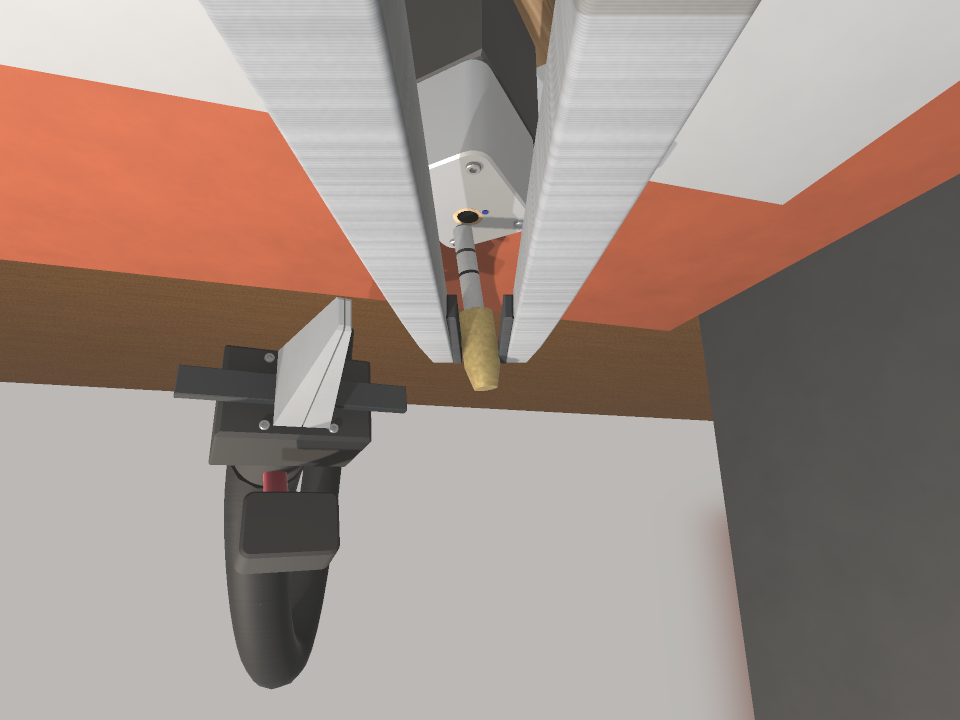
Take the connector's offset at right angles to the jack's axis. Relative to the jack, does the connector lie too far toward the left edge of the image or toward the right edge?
It lies too far toward the left edge.

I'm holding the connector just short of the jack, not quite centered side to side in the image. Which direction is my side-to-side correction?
Rightward.

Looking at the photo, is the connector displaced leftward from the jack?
Yes

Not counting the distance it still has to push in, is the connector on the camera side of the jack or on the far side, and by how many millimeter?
On the far side, 2.6 mm.

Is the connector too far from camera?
Yes

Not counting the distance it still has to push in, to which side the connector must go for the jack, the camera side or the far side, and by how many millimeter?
To the camera side, 2.6 mm.

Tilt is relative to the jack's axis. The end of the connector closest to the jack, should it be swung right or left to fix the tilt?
It should be swung right.

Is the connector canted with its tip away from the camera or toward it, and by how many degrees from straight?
Tip toward the camera, 2.6°

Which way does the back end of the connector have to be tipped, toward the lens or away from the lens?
Toward the lens

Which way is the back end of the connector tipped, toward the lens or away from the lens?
Away from the lens
